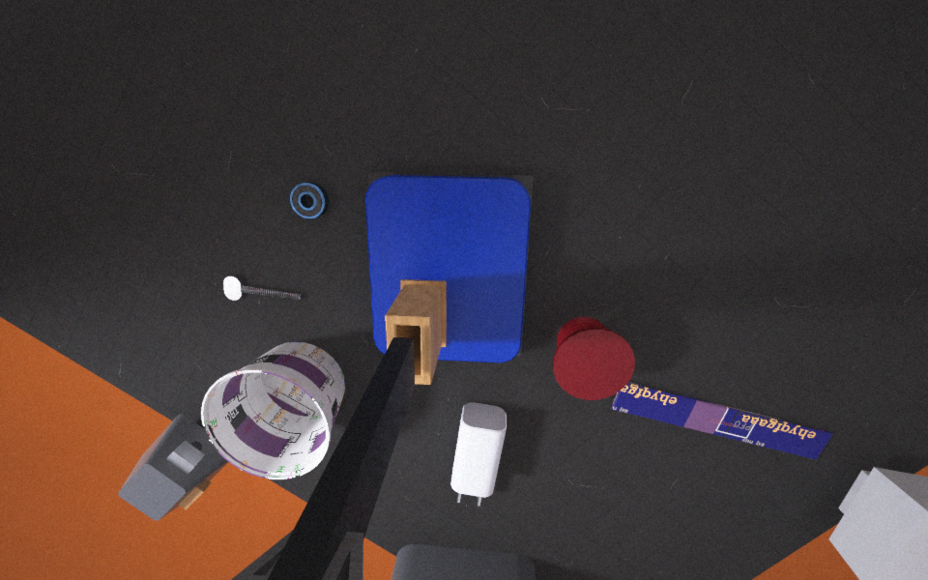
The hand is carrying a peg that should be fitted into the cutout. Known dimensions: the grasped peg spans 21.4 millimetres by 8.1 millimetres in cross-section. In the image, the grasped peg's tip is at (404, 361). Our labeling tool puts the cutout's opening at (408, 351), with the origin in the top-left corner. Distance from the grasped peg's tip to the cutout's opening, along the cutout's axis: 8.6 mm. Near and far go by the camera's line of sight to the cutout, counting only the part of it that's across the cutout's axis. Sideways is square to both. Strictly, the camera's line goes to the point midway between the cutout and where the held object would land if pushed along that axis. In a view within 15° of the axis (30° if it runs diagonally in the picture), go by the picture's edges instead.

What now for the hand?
It's lined up and straight, so push it straight in.
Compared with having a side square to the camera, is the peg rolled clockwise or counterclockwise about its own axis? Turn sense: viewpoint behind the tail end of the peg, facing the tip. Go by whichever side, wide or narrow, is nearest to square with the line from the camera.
counterclockwise
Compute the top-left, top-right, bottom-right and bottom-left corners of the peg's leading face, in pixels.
(393, 337), (413, 338), (414, 384), (395, 383)
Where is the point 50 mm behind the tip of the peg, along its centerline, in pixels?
(369, 445)
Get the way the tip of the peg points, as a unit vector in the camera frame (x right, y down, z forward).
[0.07, -0.33, 0.94]
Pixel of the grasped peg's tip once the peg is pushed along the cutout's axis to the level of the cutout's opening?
(408, 351)
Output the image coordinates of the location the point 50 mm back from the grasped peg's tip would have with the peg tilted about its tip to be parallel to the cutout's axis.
(369, 445)
